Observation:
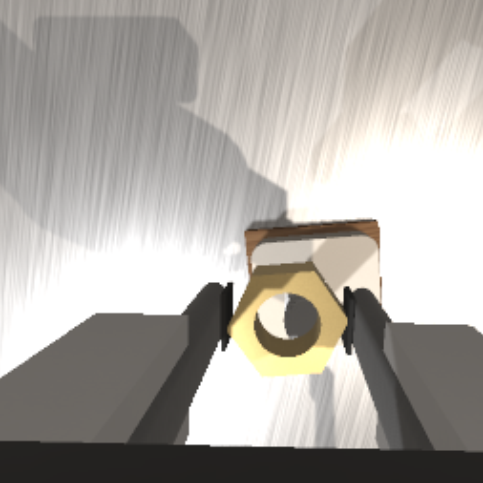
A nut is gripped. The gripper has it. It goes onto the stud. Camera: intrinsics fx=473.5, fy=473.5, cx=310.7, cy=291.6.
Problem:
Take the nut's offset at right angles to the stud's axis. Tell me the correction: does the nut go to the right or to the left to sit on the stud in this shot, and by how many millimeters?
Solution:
To the right, 7.8 millimeters
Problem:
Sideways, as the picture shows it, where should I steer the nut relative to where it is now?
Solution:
Further right
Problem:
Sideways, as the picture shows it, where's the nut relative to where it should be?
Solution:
Too far left
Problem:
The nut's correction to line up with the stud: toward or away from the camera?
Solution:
Away
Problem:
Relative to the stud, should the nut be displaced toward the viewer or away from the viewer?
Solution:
Away from the viewer
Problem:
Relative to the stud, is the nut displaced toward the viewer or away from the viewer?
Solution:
Toward the viewer
